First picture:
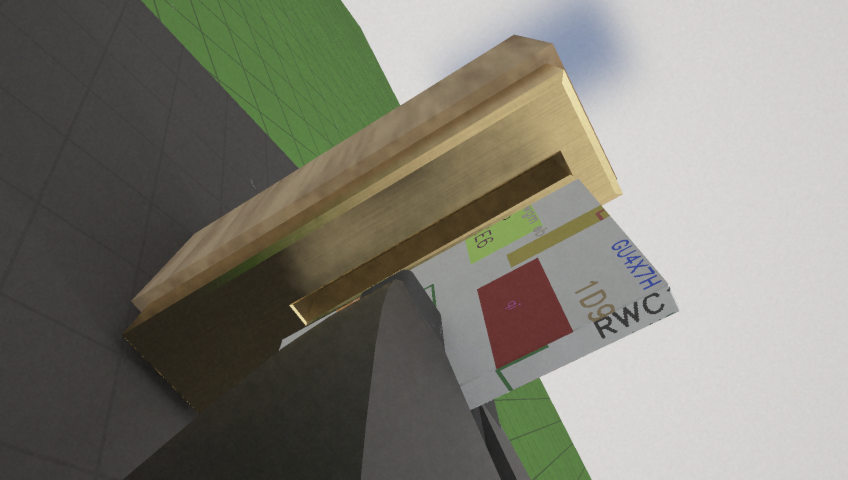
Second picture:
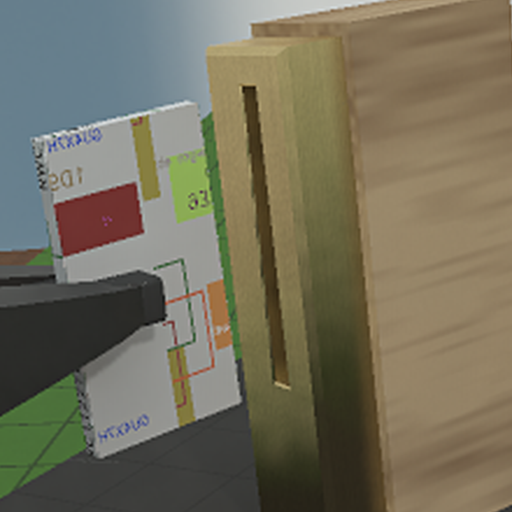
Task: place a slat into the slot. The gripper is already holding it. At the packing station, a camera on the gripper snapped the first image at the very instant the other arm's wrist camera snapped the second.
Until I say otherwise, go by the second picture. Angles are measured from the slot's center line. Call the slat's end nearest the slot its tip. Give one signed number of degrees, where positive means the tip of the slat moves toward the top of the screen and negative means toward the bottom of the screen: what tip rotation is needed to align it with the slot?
-2
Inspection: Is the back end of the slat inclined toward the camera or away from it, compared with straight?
The back end is inclined 3° toward the camera.
